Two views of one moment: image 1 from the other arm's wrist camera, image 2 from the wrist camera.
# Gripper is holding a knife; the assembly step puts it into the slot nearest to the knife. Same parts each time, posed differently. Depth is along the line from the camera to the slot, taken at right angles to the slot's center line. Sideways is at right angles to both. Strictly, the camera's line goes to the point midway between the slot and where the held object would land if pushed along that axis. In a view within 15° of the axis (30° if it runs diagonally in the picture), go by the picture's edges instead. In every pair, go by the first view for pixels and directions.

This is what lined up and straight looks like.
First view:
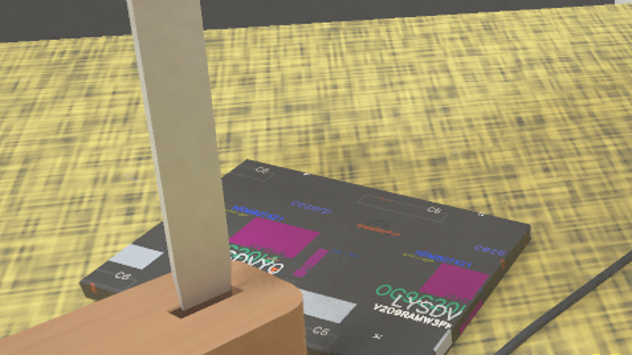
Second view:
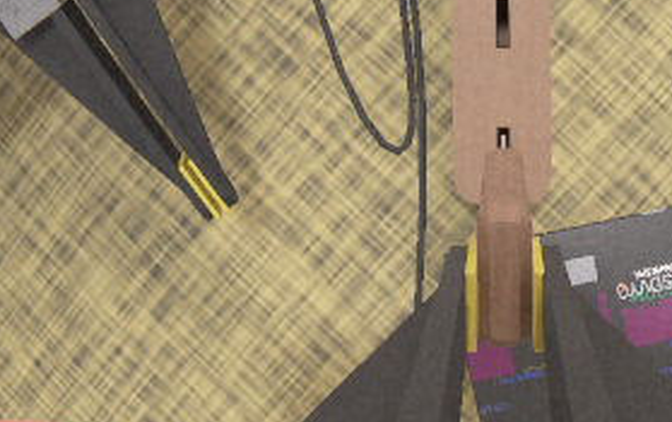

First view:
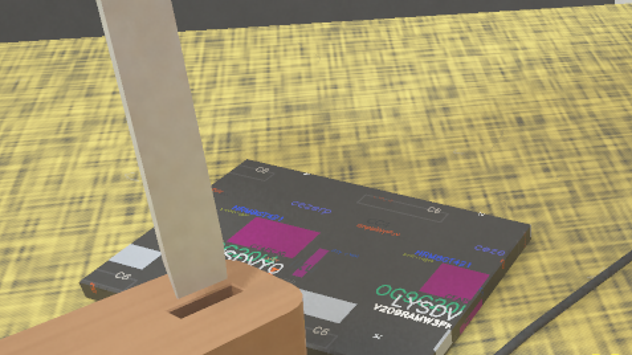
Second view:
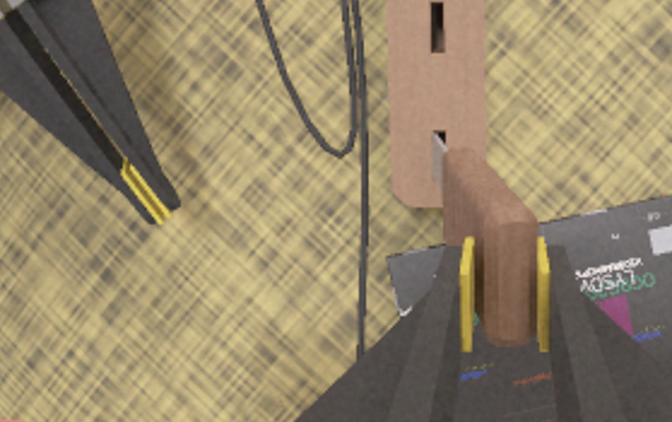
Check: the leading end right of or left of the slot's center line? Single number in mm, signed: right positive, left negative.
-1

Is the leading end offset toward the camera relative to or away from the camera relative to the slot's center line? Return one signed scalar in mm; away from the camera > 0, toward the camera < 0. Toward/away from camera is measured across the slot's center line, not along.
-3

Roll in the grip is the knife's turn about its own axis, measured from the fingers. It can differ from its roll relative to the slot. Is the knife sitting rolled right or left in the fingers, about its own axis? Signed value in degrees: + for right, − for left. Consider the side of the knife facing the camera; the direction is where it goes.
0.0

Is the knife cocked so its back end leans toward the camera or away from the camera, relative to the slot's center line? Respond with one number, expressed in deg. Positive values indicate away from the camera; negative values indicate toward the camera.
6.6

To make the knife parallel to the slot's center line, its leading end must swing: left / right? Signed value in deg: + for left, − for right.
4.3

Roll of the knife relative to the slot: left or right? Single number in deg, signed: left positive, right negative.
0.0

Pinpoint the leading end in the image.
x=202, y=288

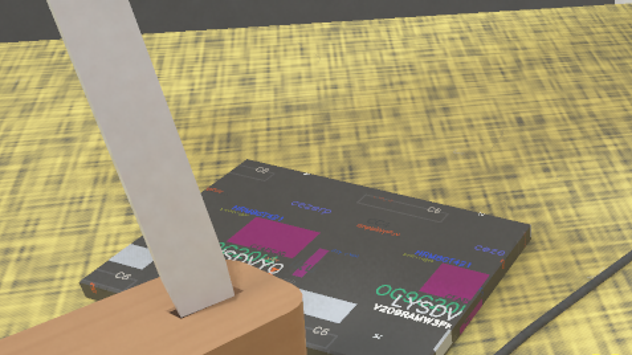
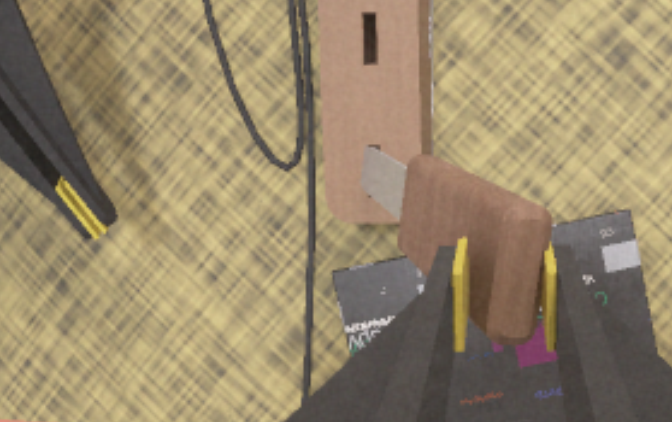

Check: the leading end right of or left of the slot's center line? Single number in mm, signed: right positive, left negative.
0

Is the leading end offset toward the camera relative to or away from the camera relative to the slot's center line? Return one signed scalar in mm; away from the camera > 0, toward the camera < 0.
-4

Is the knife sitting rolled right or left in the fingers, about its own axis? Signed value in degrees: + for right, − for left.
-9.4

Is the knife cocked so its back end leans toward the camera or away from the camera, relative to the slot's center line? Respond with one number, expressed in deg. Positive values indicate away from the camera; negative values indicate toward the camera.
15.5

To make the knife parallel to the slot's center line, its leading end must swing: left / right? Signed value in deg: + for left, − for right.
12.0

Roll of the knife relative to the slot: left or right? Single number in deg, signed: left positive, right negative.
9.5

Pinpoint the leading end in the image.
x=208, y=306

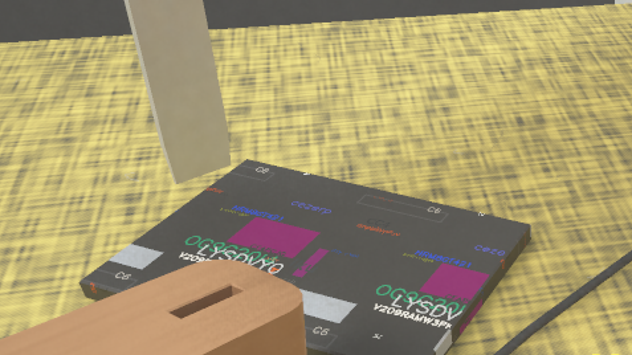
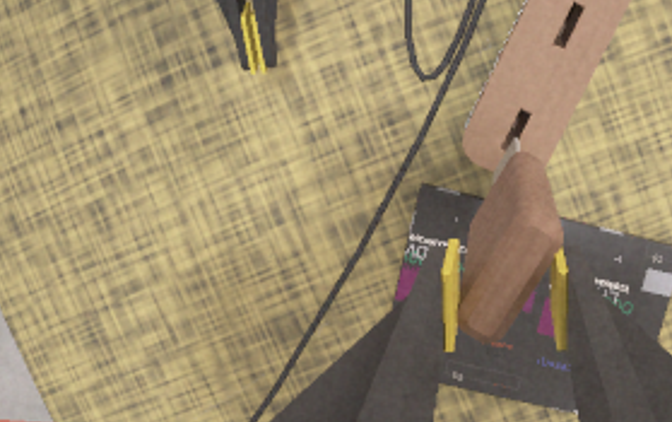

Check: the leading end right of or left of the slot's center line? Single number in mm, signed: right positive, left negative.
3

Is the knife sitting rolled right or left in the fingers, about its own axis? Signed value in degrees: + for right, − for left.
-31.7

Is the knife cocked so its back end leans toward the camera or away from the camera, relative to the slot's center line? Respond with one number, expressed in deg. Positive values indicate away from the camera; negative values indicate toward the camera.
-3.5

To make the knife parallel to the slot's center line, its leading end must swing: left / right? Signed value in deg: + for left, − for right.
4.4

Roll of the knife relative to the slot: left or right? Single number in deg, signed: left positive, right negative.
5.5

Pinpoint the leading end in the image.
x=203, y=174

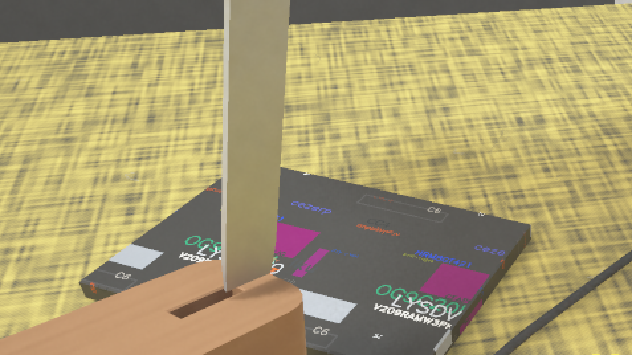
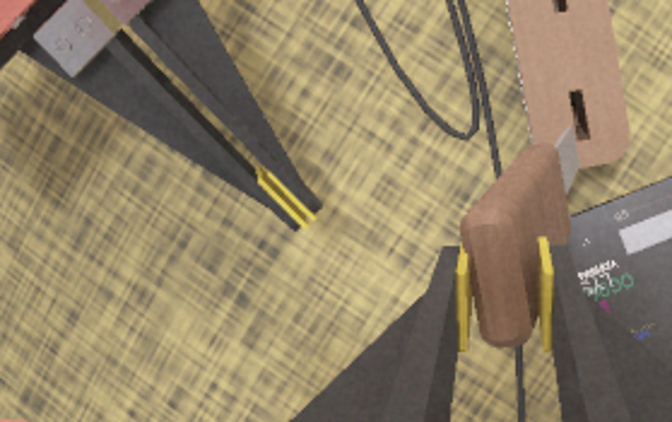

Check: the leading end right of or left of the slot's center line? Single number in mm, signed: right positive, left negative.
8

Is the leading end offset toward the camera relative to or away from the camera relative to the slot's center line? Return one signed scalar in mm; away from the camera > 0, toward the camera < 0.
3

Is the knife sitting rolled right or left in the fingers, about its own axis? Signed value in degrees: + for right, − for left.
9.9

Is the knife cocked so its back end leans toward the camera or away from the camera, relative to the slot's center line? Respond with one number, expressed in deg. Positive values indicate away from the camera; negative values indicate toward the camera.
-8.0

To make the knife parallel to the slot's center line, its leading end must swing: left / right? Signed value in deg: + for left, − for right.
-6.1

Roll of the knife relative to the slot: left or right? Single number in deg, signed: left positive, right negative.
0.1

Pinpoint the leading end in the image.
x=248, y=281

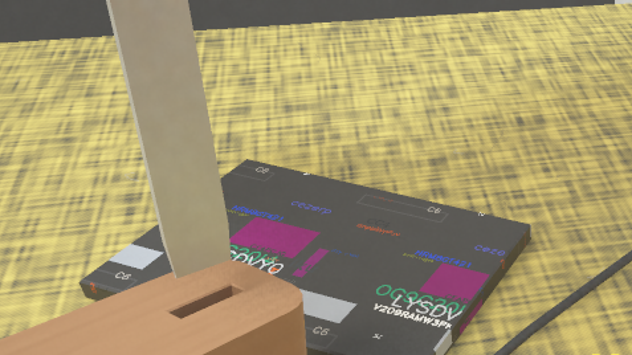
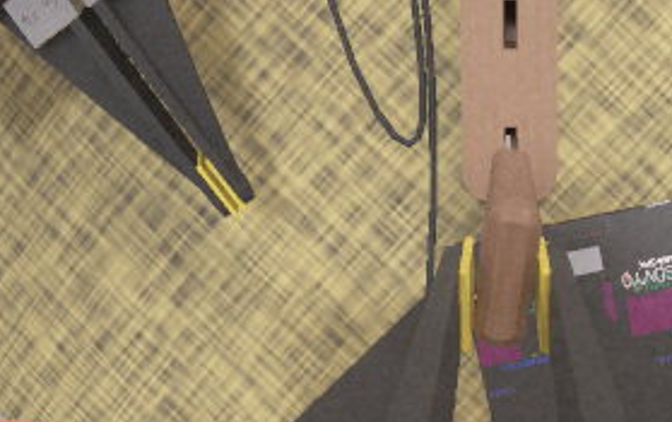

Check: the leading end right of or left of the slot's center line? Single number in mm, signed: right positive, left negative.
0

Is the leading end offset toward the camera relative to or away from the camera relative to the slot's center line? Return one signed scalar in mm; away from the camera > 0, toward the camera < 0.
-2

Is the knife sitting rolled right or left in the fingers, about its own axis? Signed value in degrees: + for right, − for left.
-8.8

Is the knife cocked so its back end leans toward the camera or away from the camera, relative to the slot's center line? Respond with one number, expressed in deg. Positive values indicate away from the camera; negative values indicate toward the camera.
-0.7

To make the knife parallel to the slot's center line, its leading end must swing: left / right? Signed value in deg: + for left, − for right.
2.9

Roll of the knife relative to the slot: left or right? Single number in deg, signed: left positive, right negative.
8.8

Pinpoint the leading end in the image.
x=203, y=268
